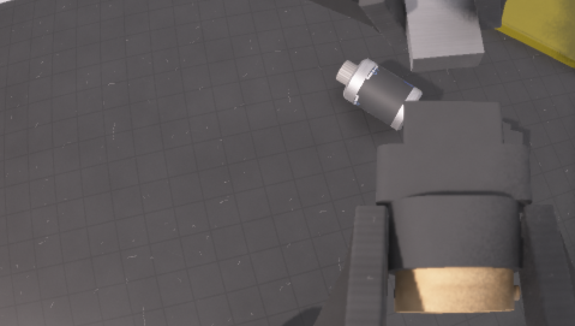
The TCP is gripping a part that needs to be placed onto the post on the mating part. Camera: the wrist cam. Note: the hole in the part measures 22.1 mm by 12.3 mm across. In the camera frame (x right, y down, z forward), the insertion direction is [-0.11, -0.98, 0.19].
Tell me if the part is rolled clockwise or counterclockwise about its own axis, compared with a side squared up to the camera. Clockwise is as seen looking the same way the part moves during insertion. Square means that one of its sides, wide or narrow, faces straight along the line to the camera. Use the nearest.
Clockwise

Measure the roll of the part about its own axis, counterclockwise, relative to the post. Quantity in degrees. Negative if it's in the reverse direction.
1

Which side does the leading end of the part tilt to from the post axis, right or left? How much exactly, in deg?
Right, 6 degrees

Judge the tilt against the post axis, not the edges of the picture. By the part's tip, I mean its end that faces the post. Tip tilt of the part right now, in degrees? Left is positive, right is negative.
-6°

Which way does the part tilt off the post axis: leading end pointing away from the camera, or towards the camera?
Away

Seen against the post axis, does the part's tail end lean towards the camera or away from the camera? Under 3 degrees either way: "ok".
Towards

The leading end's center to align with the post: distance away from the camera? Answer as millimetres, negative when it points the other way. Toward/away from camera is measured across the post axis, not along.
12.6

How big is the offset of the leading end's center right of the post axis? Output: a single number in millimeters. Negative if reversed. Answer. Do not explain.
-1.1

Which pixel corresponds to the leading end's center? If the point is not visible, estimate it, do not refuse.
[450, 112]

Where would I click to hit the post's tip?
[447, 62]

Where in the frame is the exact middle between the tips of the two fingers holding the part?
[454, 225]

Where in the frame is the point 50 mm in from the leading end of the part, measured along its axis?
[454, 302]

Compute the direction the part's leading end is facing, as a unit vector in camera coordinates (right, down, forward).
[0.01, -0.94, 0.34]

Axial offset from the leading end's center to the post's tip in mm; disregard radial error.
19.0 mm

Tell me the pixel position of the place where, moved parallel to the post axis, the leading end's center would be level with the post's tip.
[440, 48]
